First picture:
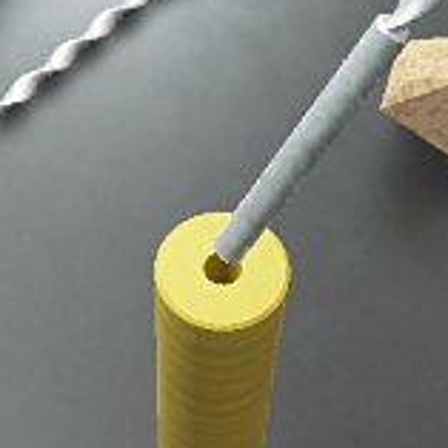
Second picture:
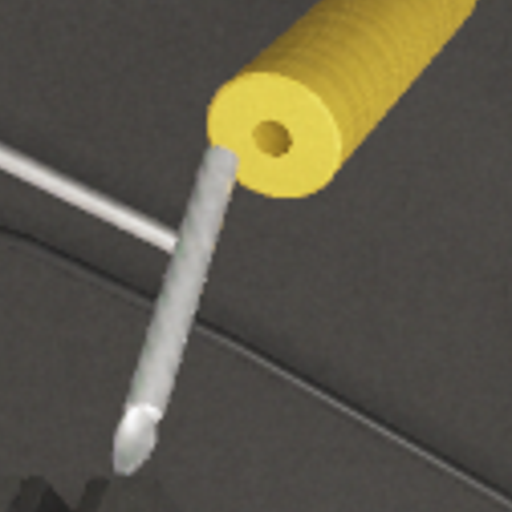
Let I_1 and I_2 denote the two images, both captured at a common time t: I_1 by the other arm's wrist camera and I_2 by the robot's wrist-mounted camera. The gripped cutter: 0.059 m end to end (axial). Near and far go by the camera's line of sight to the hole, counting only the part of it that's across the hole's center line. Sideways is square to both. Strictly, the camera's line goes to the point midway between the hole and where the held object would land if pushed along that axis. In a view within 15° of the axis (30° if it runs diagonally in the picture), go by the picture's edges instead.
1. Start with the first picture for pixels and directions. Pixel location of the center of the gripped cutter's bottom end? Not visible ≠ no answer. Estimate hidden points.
[226, 252]
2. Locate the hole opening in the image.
[222, 268]
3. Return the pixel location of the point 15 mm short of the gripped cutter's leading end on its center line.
[315, 133]
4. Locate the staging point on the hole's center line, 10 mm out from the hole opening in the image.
[226, 212]
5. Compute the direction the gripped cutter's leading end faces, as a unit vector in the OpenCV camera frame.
[-0.49, 0.58, 0.65]
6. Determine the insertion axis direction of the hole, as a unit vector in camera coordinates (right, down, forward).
[-0.04, 0.40, 0.91]
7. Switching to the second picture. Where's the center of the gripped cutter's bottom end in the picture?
[223, 154]
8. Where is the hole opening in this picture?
[272, 138]
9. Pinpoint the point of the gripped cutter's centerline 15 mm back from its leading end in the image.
[179, 294]
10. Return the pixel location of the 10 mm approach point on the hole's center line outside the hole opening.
[232, 179]
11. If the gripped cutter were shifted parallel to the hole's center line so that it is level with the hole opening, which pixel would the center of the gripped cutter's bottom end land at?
[250, 127]
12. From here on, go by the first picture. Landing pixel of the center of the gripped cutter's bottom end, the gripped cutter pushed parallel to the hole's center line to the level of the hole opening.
[224, 288]
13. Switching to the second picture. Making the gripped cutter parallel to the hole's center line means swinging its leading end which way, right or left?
right
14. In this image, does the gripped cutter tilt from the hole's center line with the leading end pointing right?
no
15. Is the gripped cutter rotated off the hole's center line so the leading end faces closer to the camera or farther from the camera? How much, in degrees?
23° closer
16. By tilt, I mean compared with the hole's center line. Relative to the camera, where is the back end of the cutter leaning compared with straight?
Away from the camera
